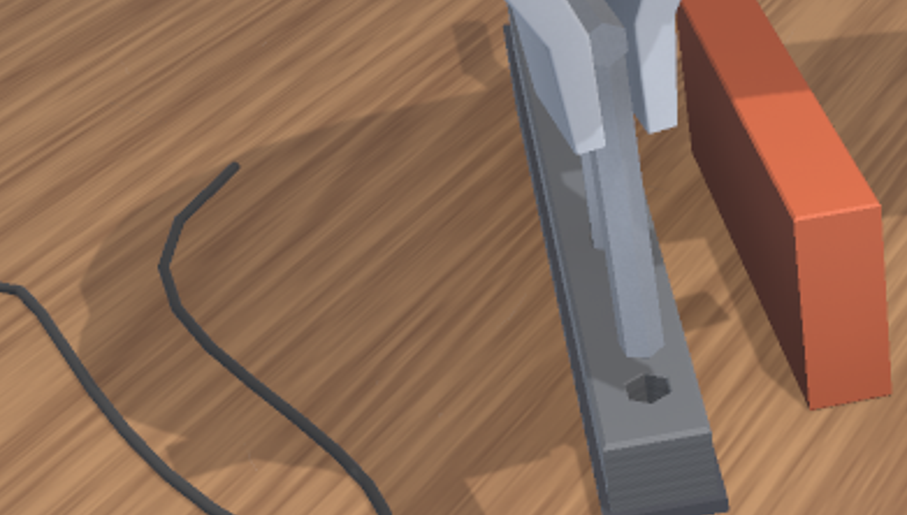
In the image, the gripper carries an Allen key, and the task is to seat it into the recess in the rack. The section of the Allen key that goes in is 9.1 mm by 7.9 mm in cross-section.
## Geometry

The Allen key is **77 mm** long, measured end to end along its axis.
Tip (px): (642,346)
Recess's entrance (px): (647,387)
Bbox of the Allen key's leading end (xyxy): [623, 335, 660, 357]
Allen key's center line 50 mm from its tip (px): (611,138)
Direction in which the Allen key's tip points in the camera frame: [0.04, 0.74, 0.67]
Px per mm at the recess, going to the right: 5.0
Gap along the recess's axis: 9.9 mm
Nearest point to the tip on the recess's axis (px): (642,348)
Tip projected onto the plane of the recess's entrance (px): (646,385)
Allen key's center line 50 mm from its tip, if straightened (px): (614,131)
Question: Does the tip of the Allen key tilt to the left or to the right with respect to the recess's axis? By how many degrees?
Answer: Right, 0.8°
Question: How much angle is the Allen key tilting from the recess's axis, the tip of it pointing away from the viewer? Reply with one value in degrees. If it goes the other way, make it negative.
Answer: 2.8
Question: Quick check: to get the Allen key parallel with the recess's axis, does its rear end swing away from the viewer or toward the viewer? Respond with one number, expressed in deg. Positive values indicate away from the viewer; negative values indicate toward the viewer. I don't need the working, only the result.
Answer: 2.8
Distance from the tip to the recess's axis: 0.8 mm
